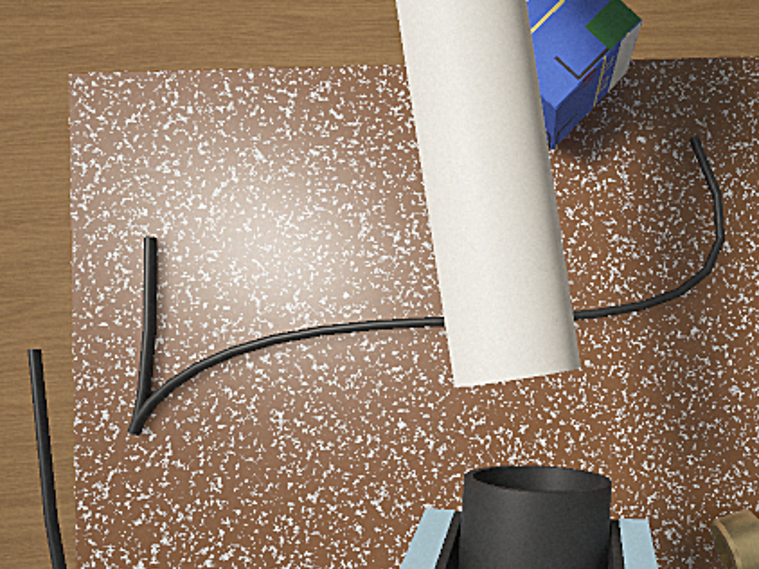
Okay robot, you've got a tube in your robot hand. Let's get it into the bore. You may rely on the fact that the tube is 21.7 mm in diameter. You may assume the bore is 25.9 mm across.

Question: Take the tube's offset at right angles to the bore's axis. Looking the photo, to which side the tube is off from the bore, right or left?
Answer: Left
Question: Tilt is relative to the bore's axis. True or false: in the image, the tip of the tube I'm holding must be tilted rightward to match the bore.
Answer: False
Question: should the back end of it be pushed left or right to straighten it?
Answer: right
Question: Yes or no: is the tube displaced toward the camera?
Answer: Yes
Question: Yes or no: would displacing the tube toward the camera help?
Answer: No
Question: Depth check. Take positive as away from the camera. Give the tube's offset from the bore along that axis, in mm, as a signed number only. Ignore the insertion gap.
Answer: -13.9
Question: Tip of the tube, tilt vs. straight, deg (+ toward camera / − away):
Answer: -4.1°
